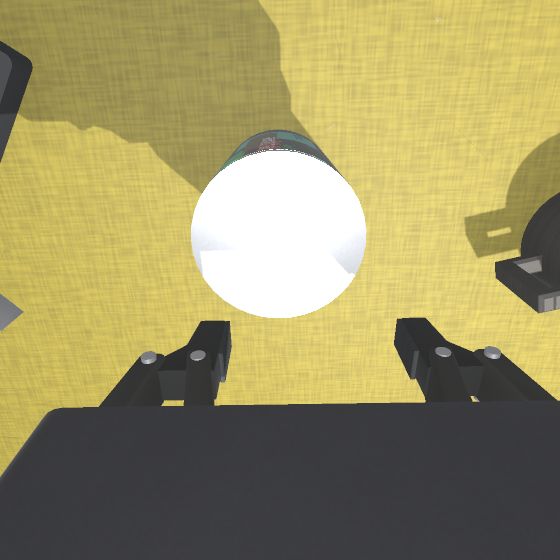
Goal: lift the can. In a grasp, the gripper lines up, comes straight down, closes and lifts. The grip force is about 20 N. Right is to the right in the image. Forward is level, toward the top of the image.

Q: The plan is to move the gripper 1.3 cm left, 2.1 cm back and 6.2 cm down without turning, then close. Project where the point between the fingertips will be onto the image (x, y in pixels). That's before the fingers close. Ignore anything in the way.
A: (278, 304)

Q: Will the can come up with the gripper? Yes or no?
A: No

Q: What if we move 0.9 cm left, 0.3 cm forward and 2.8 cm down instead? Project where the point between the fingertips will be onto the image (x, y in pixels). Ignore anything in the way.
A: (288, 291)
